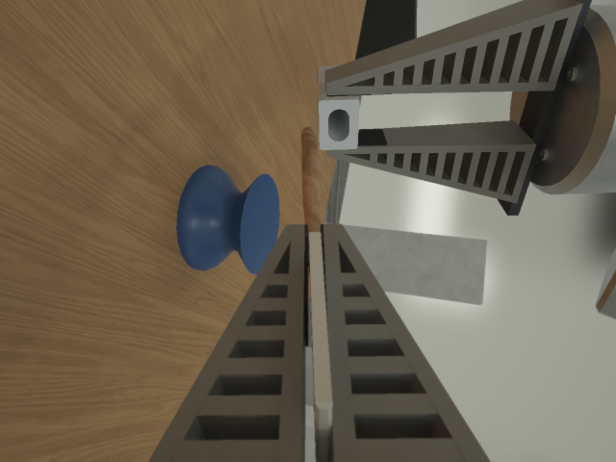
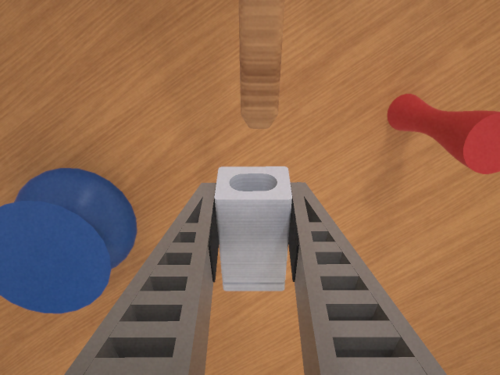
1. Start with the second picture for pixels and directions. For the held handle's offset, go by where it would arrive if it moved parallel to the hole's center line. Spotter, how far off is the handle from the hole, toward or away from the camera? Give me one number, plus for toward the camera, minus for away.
-12.1 mm
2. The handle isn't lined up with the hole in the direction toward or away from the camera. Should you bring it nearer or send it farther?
Nearer
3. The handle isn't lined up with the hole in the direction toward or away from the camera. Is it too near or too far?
Too far
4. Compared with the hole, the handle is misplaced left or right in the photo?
Right
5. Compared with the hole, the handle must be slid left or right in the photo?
Left
